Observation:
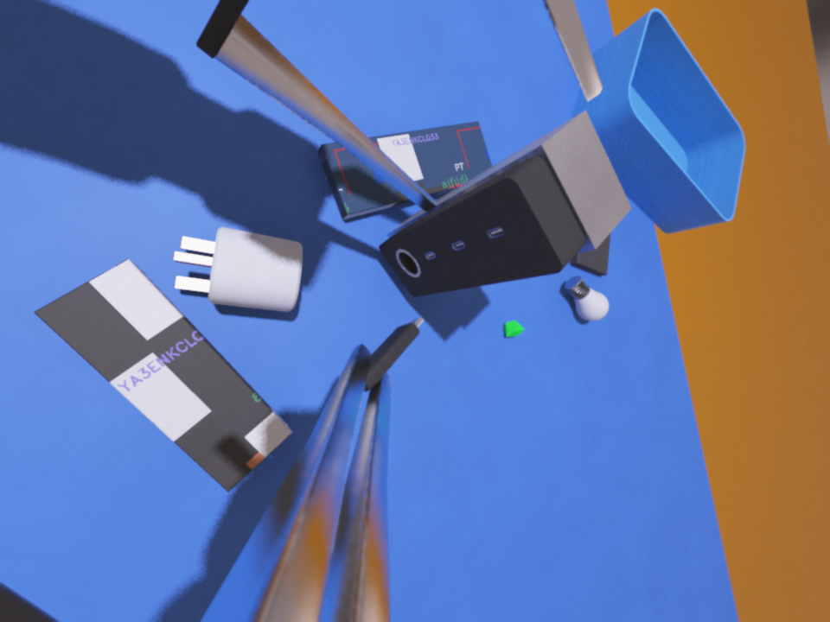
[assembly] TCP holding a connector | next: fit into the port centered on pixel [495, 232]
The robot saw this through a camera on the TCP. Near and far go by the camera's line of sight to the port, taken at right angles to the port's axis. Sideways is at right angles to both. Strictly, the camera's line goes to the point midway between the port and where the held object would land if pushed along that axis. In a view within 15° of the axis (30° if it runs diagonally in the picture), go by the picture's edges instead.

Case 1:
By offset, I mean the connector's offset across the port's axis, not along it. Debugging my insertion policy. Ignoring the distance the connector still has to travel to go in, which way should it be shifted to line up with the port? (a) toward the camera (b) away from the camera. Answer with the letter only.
a

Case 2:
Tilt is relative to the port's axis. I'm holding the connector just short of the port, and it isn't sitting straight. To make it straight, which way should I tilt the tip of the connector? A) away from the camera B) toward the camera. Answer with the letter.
B

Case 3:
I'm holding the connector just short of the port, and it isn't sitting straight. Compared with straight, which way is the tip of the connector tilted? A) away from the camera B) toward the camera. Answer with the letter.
A

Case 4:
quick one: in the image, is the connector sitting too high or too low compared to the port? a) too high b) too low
b

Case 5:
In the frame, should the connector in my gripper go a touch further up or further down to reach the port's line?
up

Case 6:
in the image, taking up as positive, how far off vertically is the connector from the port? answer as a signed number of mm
-5.6 mm
